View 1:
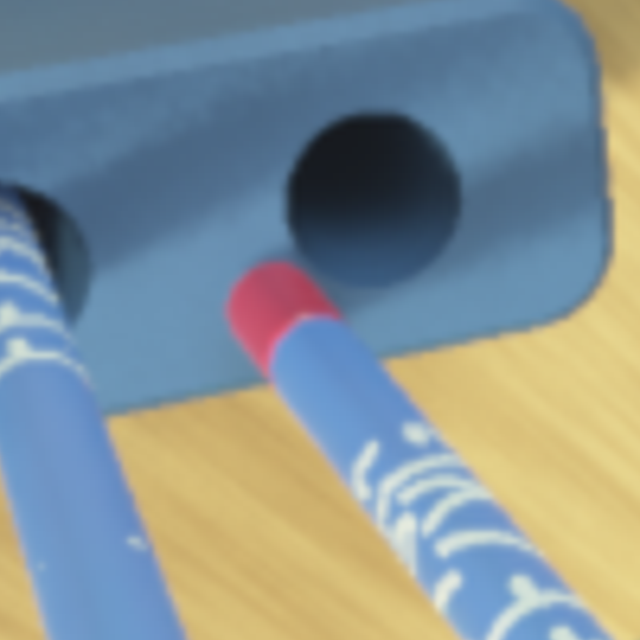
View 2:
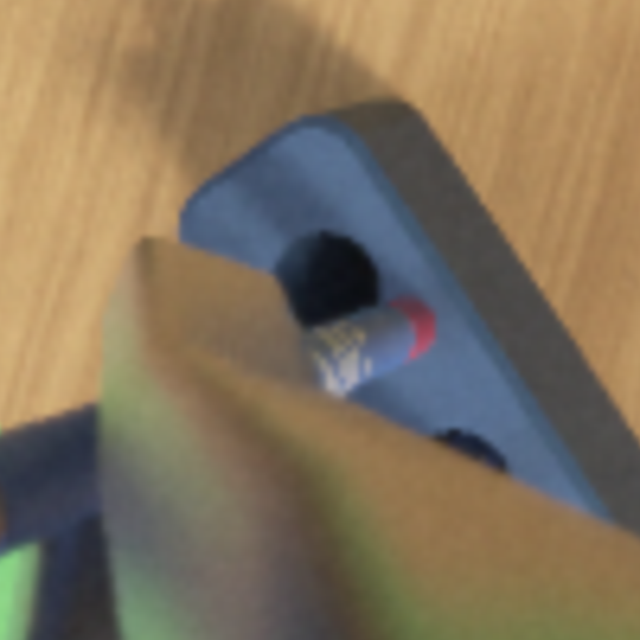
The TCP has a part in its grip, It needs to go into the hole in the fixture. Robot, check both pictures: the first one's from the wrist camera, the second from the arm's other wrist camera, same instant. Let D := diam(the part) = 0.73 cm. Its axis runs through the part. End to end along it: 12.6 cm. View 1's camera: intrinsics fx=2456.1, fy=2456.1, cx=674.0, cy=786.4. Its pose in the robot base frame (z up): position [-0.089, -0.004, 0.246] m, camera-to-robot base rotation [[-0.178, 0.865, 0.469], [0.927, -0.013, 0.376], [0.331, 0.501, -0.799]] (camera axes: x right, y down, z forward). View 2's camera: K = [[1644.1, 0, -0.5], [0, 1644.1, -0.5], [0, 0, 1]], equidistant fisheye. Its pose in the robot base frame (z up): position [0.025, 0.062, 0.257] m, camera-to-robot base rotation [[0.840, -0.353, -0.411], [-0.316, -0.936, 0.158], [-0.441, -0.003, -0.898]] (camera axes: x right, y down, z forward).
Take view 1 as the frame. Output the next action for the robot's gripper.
Swing the part's back end 5° left, pivoting on its leading end. Shift the part 8.9 mm right and 7.0 mm up in the image. Then slide it straight in.
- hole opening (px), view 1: (374, 201)
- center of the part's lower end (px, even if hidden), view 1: (269, 302)
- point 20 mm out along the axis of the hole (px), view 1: (439, 288)
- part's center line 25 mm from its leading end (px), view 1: (370, 430)
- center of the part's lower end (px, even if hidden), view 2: (409, 326)
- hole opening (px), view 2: (325, 288)
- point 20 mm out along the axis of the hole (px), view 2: (279, 317)
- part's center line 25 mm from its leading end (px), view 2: (356, 349)
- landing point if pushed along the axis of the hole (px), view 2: (409, 325)
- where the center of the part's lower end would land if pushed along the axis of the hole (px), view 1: (268, 301)
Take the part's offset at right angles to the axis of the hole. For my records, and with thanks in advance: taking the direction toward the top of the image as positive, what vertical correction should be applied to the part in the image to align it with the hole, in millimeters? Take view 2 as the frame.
+4.0 mm
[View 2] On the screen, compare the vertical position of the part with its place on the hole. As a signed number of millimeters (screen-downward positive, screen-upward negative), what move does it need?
-4.0 mm
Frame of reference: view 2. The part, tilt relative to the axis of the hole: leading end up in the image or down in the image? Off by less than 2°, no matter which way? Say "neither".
down
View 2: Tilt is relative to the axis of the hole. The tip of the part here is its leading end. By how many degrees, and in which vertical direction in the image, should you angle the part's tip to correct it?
5° up
